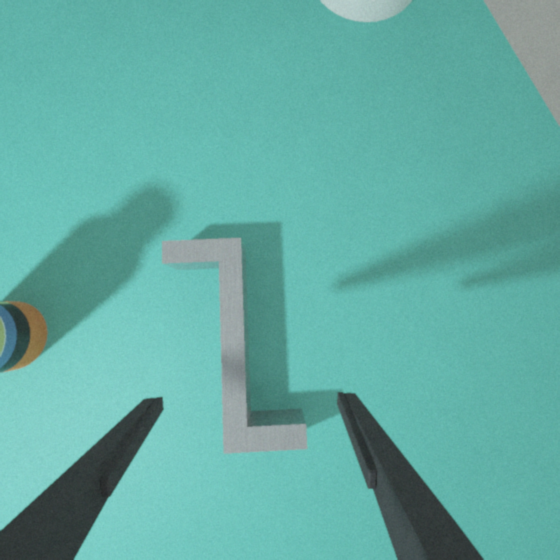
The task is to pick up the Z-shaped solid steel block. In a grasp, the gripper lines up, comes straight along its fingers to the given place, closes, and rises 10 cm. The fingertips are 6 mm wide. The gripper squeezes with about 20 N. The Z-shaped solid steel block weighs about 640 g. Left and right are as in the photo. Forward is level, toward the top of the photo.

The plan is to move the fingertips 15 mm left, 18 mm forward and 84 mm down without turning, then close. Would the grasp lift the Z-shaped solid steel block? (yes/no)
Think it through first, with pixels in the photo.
Open fingertips: (187, 337) and (289, 335)
Their height above the table: 11 mm
Way in: clear.
The fingers overlap it by 20 mm from their tips.
Width at the pads: 13 mm
Once gripped, the pads press on it head-on.
Weight: about 640 g
Center of mass: (235, 339)
The pads can hold that.
Answer: yes
